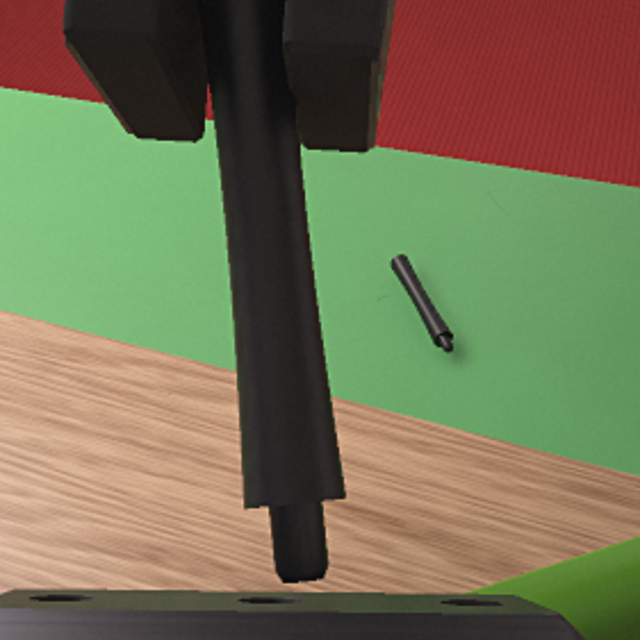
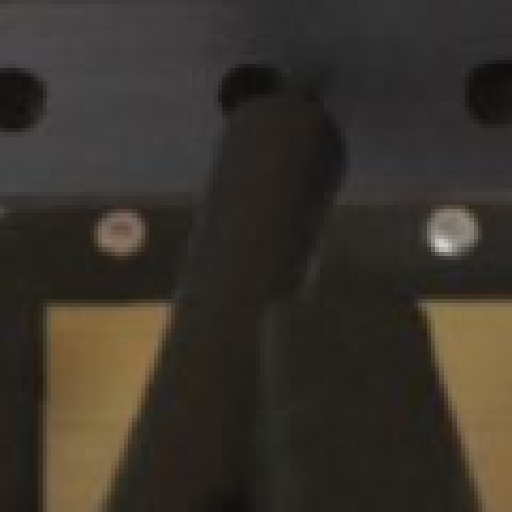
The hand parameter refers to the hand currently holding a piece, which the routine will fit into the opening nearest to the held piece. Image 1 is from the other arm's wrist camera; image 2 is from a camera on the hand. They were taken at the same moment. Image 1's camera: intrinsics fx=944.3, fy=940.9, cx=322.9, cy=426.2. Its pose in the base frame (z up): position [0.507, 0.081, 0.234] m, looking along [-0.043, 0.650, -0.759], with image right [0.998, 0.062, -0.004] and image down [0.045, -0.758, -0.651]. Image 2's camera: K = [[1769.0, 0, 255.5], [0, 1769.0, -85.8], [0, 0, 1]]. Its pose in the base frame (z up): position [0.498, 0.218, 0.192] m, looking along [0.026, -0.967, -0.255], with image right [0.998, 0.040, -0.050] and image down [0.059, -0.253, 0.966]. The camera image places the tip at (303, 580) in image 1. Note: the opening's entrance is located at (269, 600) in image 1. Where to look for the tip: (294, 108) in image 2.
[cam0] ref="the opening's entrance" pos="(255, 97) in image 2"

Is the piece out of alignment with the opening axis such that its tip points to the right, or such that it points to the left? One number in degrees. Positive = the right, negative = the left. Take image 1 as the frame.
7
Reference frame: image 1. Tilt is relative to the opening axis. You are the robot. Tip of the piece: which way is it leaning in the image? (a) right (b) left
a
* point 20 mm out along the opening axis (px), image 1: (275, 319)
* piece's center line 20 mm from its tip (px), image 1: (274, 301)
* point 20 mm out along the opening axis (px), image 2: (243, 288)
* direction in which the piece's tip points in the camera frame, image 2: [0.15, -0.36, 0.92]
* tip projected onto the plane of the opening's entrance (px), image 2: (294, 96)
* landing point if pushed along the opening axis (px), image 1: (302, 600)
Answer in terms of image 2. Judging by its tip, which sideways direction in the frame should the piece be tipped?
Left
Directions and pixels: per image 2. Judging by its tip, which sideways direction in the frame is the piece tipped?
Right
